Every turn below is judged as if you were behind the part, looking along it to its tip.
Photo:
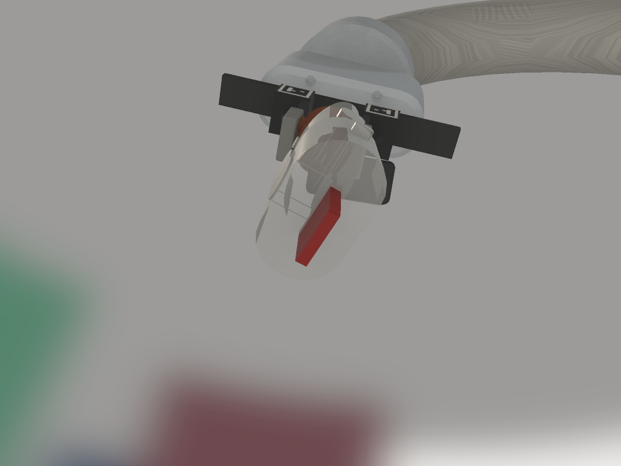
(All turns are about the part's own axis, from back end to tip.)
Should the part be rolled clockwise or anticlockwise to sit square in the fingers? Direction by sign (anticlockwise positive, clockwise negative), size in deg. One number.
-19
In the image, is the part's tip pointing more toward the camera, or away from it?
Toward
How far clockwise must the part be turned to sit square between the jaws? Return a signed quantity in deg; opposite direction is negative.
19
